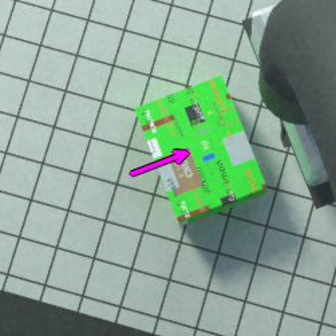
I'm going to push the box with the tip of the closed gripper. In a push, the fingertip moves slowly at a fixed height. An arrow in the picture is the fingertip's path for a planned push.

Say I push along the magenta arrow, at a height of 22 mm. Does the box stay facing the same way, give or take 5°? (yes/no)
yes

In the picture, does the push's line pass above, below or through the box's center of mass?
Through it

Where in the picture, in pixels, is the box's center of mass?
(200, 151)

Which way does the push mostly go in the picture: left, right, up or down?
right
